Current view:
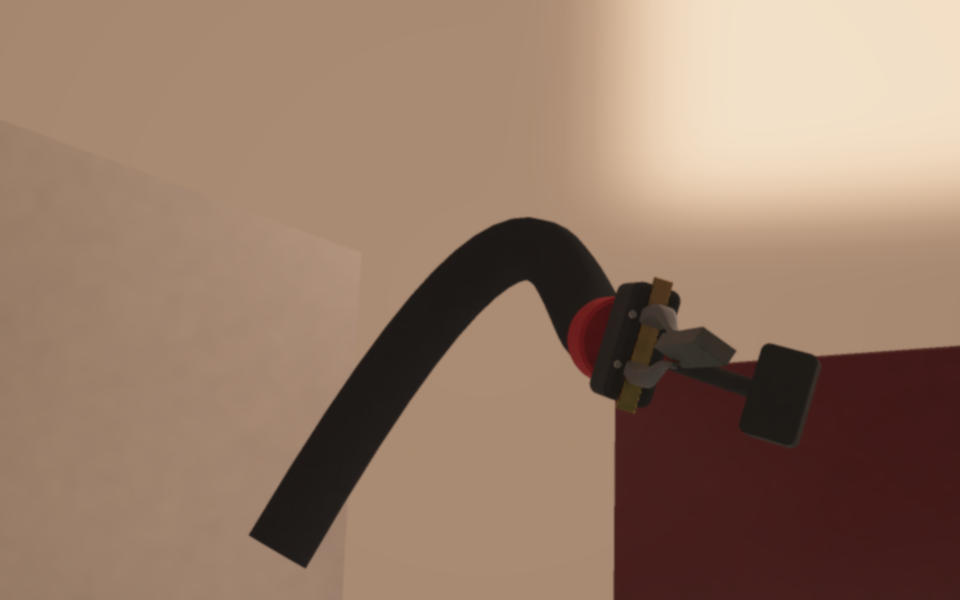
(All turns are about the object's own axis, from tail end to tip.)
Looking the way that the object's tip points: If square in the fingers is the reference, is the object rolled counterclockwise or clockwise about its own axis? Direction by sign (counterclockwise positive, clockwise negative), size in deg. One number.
+19

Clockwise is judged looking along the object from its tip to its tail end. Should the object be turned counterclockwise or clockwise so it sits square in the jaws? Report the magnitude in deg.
19° counterclockwise

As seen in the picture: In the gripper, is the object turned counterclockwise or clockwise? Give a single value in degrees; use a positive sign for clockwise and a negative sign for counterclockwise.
+19

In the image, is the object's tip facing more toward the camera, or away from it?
toward
